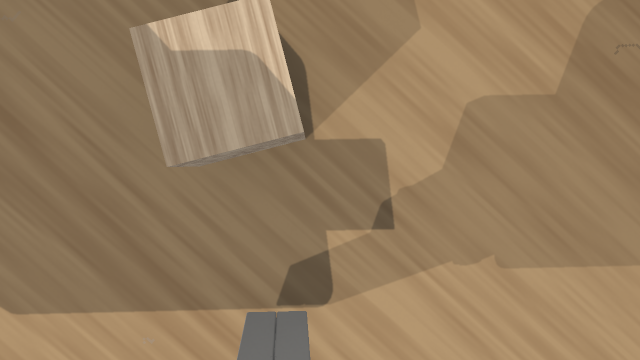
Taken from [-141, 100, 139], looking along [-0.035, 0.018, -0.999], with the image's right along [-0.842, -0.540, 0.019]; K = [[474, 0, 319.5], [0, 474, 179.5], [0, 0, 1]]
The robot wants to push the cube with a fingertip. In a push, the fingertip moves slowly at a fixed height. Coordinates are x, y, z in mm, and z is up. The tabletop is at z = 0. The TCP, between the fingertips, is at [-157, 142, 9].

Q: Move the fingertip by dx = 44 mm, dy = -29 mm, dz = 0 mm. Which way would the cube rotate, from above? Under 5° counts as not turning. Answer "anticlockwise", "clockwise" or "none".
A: clockwise

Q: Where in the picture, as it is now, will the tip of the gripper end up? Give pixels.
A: [196, 148]

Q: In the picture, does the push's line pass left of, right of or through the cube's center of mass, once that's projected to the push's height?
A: Left of it

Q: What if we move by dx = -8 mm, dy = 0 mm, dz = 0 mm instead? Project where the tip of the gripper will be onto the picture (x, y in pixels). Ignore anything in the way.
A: [302, 339]

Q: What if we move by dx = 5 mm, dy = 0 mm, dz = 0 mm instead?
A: [263, 314]
